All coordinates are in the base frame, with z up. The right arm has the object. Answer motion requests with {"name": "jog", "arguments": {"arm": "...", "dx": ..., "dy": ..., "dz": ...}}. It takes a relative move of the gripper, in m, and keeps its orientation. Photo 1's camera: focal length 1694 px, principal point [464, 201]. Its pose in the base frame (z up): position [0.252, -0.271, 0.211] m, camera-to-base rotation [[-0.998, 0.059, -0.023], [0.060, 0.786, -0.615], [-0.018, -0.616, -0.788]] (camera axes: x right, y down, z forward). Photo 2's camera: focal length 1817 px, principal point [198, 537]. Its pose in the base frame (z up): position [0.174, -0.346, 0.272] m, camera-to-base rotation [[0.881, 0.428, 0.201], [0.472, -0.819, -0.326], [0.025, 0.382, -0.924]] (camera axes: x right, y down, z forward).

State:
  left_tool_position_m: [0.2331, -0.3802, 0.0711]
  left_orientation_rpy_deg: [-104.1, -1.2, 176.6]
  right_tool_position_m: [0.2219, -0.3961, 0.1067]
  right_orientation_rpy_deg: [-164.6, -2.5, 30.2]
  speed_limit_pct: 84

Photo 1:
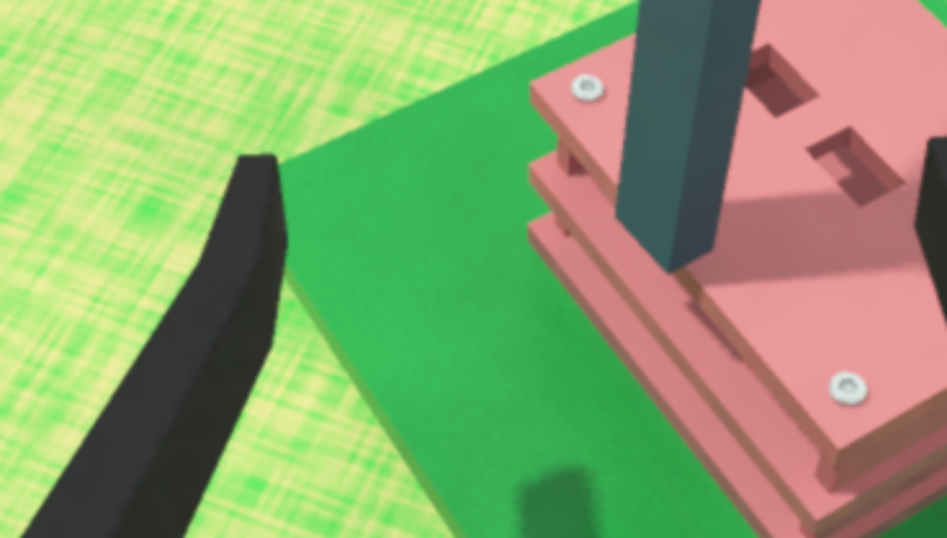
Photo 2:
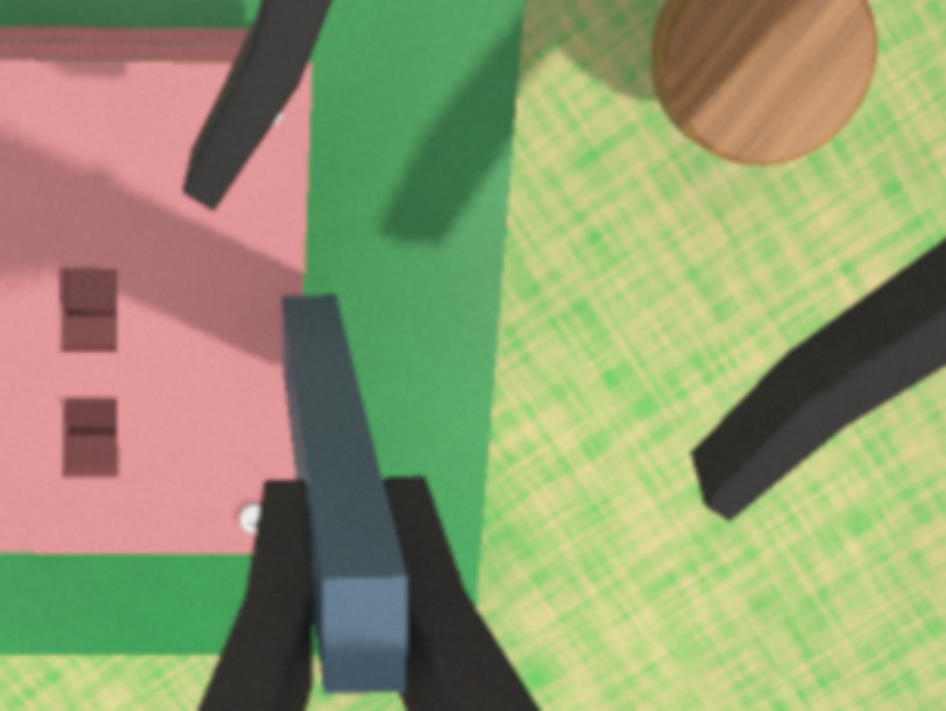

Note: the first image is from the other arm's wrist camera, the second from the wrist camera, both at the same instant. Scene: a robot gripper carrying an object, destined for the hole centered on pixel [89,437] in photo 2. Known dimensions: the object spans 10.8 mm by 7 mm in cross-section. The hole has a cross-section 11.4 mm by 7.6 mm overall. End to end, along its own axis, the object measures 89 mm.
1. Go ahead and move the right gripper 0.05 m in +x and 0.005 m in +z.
{"name": "jog", "arguments": {"arm": "right", "dx": 0.0500, "dy": 0.0000, "dz": 0.0050}}
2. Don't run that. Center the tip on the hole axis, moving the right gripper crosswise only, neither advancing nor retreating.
{"name": "jog", "arguments": {"arm": "right", "dx": -0.0184, "dy": -0.0266, "dz": 0.0000}}
